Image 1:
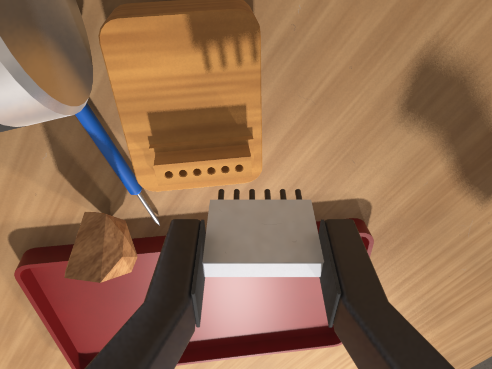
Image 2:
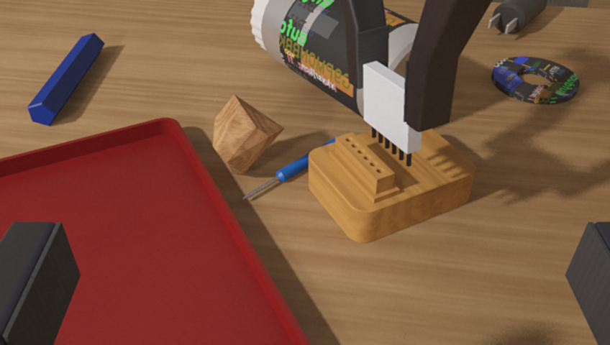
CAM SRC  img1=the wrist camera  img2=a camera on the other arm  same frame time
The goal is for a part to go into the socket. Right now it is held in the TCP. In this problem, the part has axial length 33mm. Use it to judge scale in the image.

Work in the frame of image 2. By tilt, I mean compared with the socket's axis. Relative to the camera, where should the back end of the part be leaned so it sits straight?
Toward the camera
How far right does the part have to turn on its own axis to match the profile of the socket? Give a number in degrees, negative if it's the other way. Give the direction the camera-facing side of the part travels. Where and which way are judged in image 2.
+2
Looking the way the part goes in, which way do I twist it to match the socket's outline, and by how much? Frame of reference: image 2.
Counterclockwise, 2°
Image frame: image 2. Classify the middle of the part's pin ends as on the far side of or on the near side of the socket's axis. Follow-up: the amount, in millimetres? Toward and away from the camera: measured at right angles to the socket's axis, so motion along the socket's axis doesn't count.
Near side, 15 mm
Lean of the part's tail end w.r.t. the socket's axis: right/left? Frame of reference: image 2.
Left
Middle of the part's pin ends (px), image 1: [259, 191]
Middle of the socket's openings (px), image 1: [204, 171]
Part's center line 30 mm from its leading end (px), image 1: [262, 262]
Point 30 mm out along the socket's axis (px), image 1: [206, 229]
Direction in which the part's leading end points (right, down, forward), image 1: [0.00, -0.62, 0.78]
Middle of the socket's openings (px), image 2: [364, 154]
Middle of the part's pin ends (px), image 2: [390, 150]
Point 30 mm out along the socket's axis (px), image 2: [369, 96]
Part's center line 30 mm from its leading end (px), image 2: [391, 82]
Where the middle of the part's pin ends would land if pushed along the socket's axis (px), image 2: [387, 177]
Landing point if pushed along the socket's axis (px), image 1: [254, 166]
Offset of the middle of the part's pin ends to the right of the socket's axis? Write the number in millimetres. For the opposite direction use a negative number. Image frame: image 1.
+18
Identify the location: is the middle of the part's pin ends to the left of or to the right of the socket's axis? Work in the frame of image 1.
Right
